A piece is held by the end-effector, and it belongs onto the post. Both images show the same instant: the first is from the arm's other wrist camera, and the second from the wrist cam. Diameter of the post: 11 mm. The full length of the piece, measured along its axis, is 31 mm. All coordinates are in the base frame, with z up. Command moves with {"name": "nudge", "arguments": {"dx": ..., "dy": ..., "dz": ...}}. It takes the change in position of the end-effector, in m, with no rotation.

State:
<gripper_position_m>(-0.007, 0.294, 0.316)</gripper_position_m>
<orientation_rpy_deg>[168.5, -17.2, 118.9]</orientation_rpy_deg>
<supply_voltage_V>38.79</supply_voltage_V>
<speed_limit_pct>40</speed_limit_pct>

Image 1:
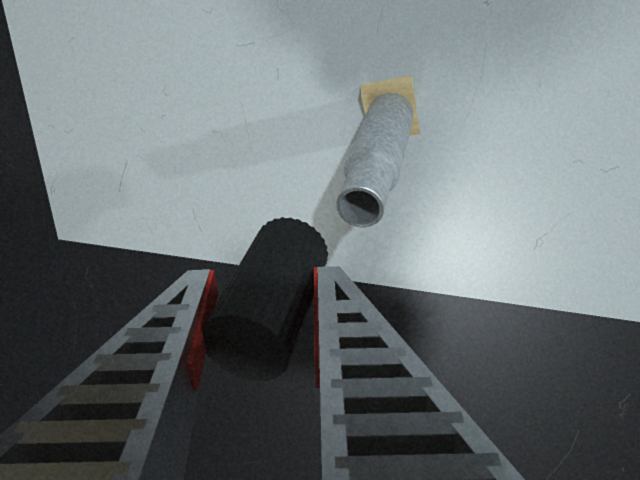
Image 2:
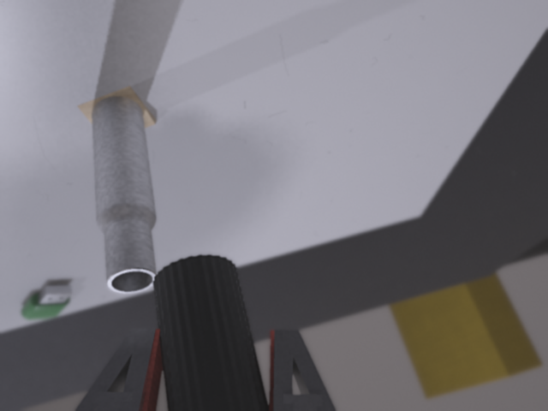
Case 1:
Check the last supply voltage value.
38.79 V
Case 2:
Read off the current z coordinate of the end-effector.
0.316 m
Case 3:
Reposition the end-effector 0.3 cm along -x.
{"name": "nudge", "arguments": {"dx": -0.003, "dy": 0.000, "dz": 0.000}}
